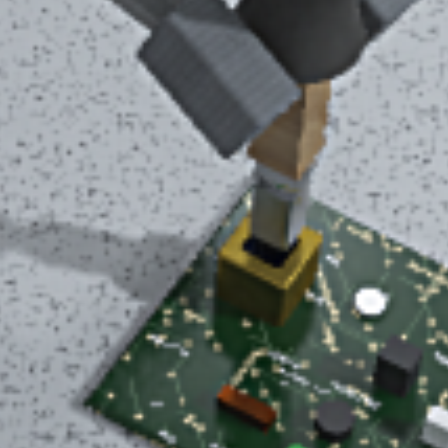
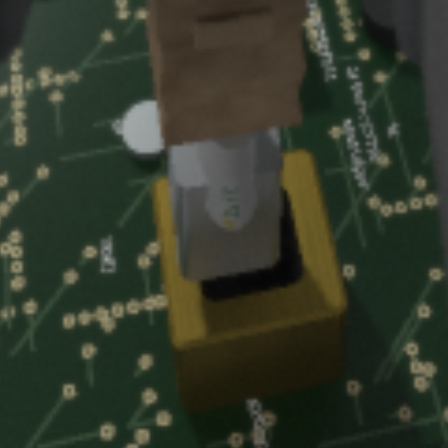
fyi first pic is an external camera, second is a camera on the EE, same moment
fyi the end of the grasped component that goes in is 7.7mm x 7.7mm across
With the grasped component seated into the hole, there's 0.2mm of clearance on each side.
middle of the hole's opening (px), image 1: (270,243)
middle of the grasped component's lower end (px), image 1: (277,227)
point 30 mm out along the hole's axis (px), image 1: (285,130)
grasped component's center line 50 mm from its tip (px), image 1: (297,34)
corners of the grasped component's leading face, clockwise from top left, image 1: (269,202), (308,222), (285,253), (246,232)
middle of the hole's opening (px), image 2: (245,241)
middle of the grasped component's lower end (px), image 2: (223,227)
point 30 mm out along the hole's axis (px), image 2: (232,21)
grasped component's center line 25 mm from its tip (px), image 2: (221,41)
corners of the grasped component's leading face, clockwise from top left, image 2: (168,188), (263,171), (281,267), (180,286)
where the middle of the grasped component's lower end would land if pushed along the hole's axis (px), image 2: (225,244)
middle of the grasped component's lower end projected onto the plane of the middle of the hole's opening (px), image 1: (276,237)
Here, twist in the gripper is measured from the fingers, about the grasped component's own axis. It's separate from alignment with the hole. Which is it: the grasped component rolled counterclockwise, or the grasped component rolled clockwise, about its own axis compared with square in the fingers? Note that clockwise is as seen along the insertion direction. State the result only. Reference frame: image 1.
counterclockwise
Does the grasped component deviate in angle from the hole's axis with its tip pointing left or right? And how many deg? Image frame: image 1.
right, 1°
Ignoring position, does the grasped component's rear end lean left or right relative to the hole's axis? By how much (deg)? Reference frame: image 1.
left, 1°
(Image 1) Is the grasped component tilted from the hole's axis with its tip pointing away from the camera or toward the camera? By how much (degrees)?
away, 2°
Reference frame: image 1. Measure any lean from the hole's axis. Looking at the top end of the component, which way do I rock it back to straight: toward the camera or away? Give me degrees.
Away from the camera, 2°
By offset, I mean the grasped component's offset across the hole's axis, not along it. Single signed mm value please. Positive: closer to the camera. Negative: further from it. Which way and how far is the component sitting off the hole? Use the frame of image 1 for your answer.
-1
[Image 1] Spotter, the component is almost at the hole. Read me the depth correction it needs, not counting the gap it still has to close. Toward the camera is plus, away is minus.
+1 mm
